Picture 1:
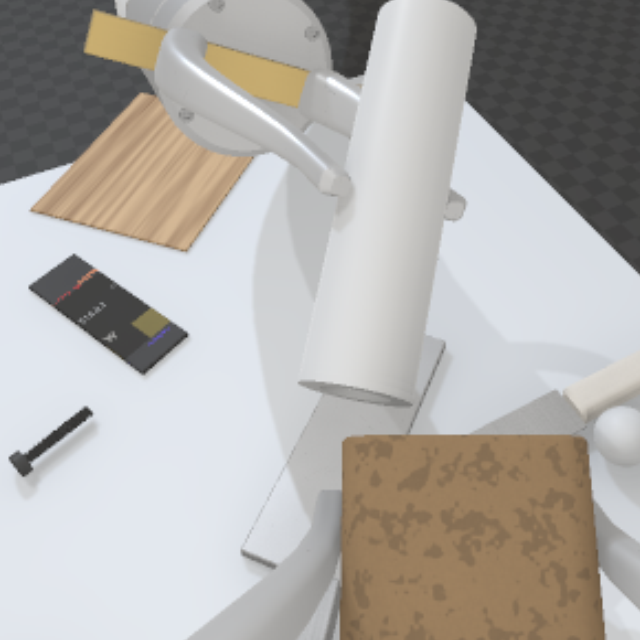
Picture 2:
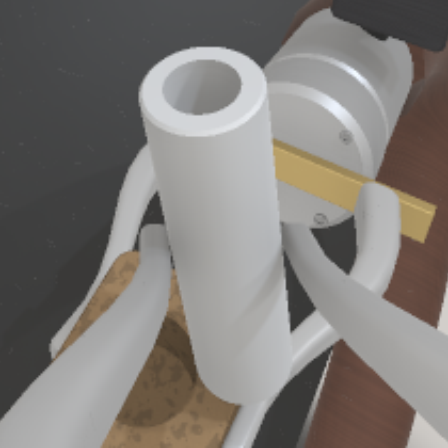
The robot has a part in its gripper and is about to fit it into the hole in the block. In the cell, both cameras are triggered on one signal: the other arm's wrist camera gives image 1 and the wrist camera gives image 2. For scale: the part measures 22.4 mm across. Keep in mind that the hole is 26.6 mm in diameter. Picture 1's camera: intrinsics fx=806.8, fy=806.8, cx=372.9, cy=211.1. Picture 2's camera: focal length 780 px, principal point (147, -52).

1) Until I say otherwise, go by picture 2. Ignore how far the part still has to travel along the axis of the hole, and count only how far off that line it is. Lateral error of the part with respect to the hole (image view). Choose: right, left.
Right

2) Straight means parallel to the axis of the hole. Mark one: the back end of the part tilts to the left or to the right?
left

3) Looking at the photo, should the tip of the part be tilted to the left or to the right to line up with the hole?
To the left.

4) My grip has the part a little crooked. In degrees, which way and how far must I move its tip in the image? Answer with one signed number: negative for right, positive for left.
9°

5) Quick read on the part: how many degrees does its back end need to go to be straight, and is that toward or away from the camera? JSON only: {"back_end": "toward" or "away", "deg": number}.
{"back_end": "toward", "deg": 6}

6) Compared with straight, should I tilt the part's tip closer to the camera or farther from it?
Farther from the camera.
